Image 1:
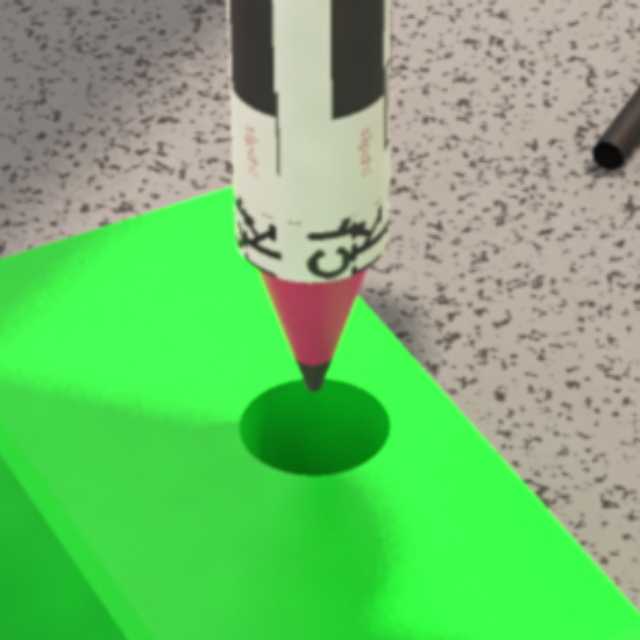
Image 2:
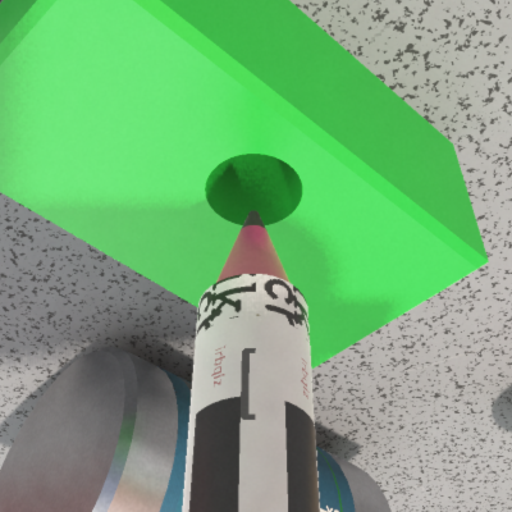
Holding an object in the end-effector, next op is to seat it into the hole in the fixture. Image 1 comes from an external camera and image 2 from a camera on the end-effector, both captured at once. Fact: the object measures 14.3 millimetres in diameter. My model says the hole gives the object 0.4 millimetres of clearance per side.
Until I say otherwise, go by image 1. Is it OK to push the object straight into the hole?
Yes. It's lined up and straight, so guide it straight in.
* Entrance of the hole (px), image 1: [314, 426]
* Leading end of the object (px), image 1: [314, 387]
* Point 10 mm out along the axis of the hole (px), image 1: [313, 346]
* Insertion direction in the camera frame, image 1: [0.00, 0.73, 0.68]
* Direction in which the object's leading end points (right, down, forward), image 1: [0.00, 0.73, 0.68]
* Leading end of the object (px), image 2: [253, 213]
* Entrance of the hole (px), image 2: [253, 191]
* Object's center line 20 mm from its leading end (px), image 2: [252, 320]
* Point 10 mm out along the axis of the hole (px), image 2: [253, 237]
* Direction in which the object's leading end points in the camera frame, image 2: [-0.01, -0.64, 0.77]
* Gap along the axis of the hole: 5 mm
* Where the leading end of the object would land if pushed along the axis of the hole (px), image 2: [253, 191]
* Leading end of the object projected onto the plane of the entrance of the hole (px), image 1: [314, 426]

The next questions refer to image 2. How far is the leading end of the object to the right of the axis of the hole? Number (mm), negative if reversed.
0
